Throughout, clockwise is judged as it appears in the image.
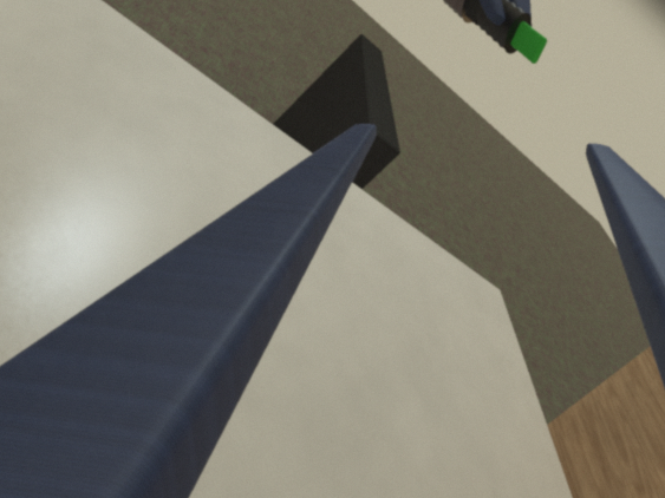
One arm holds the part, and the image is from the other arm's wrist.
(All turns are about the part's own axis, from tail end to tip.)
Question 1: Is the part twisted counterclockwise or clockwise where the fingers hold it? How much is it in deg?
Counterclockwise, 16°
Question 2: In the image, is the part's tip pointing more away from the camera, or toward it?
Toward
